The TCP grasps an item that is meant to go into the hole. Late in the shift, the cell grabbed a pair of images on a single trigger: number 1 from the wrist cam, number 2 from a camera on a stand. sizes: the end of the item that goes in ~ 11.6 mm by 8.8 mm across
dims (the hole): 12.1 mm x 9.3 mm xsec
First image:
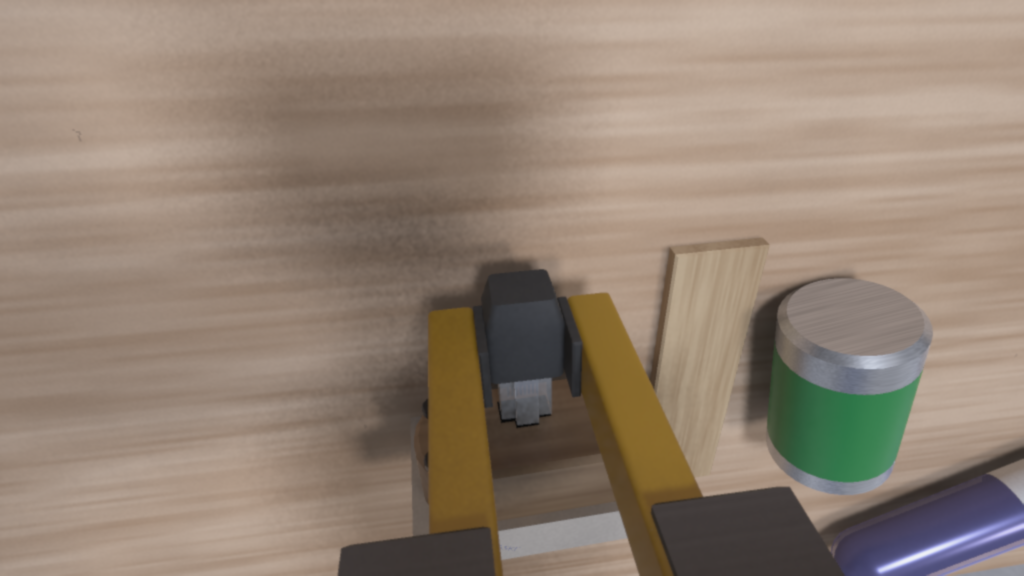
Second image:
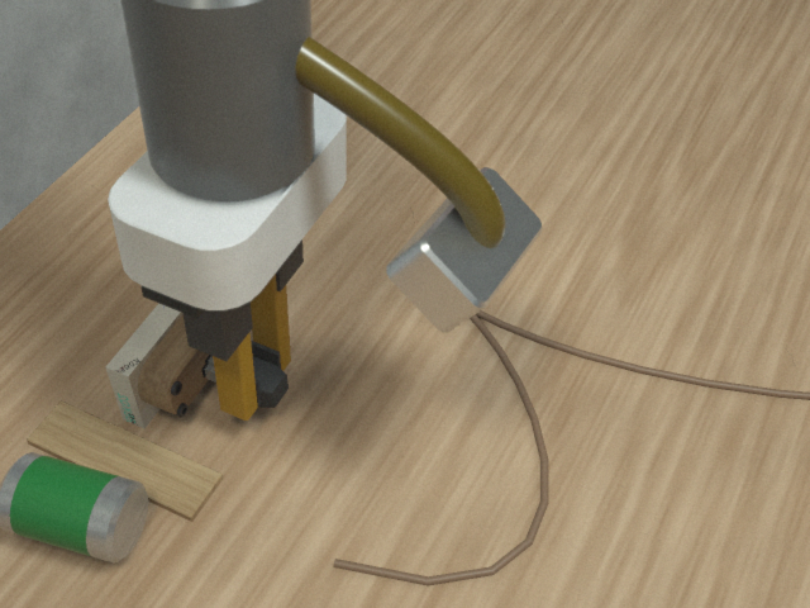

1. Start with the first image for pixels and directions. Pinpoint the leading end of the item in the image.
(524, 406)
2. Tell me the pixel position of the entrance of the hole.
(523, 408)
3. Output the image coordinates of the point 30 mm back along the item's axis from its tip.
(521, 307)
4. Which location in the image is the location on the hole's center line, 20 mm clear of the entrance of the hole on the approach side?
(520, 344)
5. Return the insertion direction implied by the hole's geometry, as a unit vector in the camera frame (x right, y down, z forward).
[0.04, 0.82, 0.57]
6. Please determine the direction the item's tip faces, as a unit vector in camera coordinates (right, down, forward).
[0.04, 0.80, 0.60]
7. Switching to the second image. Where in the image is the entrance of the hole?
(209, 364)
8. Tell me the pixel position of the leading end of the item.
(212, 364)
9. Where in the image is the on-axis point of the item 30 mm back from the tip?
(270, 386)
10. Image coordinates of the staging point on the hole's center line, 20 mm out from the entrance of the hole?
(248, 379)
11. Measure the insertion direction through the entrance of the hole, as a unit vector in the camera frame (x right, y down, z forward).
[-0.90, -0.32, 0.28]
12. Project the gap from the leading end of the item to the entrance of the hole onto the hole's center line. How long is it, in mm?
1.4 mm
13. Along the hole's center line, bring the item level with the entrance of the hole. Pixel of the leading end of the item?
(209, 363)
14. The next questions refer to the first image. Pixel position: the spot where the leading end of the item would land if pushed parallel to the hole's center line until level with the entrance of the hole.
(525, 410)
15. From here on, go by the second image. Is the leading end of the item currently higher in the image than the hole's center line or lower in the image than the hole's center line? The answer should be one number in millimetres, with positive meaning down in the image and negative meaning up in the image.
-0.2
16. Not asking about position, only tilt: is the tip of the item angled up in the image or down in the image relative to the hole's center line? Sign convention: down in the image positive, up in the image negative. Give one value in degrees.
1
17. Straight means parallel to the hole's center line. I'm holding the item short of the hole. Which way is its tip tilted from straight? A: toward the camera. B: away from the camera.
B
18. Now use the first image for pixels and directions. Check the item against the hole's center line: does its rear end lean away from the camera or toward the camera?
toward
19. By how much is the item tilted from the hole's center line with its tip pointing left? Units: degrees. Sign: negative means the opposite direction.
0
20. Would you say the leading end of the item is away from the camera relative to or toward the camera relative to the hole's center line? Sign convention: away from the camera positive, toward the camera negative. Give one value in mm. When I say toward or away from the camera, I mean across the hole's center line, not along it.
-0.6
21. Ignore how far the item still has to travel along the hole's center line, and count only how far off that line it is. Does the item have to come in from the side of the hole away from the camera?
No
